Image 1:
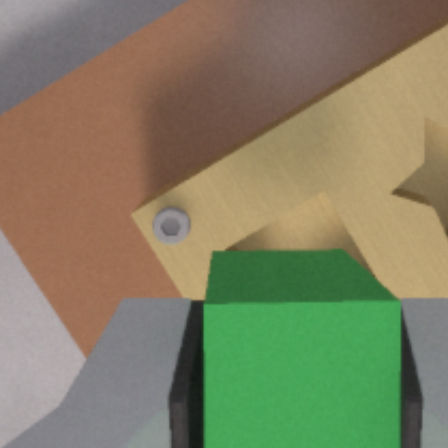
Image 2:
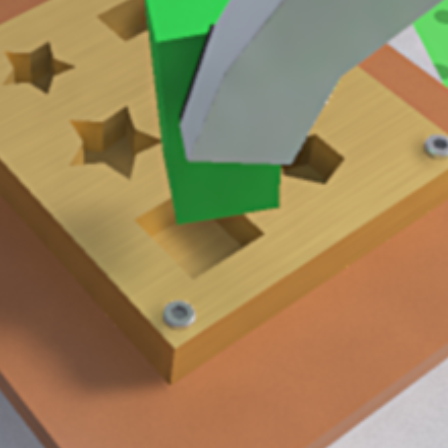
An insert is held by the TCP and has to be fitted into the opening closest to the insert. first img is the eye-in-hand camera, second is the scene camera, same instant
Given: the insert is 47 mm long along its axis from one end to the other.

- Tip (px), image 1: [278, 315]
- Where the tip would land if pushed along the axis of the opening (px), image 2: [209, 240]
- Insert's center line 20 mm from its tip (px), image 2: [215, 108]
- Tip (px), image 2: [219, 179]
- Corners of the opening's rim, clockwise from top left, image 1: [224, 249], [324, 190], [382, 288], [284, 344]
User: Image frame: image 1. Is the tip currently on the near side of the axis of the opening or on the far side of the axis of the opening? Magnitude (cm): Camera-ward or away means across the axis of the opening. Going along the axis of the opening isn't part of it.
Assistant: 0.2 cm to the far side
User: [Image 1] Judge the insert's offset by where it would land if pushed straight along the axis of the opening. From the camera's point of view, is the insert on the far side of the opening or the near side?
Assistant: The far side
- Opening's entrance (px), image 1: [303, 268]
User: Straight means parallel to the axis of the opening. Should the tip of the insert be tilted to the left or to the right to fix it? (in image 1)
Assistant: The tip should be tilted to the right.
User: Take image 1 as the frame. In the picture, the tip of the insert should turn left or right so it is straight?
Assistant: right
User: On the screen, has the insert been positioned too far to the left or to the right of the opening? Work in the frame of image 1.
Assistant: It has been positioned too far to the left.
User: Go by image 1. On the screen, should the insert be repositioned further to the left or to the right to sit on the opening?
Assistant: It should be repositioned further to the right.
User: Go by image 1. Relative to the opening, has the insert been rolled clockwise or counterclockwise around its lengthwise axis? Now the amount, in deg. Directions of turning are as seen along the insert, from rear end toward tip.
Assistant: 31° clockwise
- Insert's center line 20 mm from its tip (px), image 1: [286, 343]
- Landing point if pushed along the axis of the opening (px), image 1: [280, 278]
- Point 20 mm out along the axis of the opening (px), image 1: [304, 302]
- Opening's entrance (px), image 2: [199, 226]
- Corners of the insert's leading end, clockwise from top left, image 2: [162, 153], [259, 137], [280, 208], [176, 224]
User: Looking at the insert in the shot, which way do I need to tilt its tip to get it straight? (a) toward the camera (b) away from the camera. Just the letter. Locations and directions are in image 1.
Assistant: a
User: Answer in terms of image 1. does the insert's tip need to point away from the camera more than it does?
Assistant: no
